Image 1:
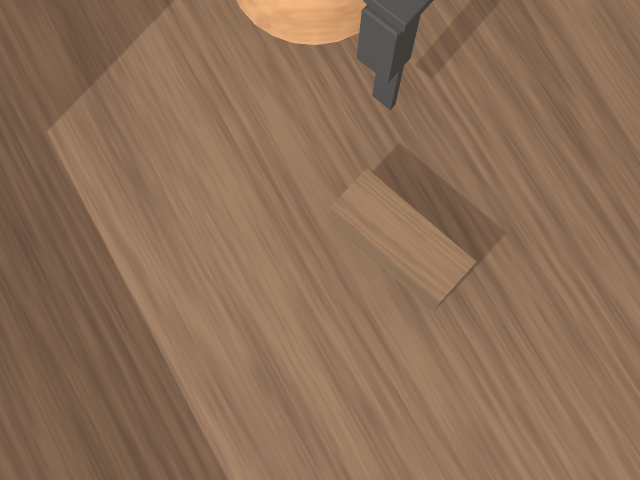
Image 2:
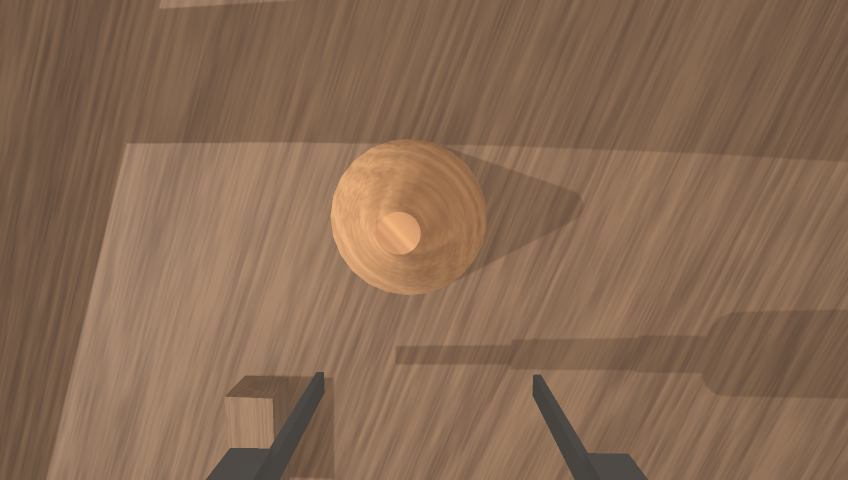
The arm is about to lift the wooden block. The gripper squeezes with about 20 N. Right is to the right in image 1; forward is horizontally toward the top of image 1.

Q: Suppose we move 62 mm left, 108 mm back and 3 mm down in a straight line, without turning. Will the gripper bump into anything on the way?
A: No
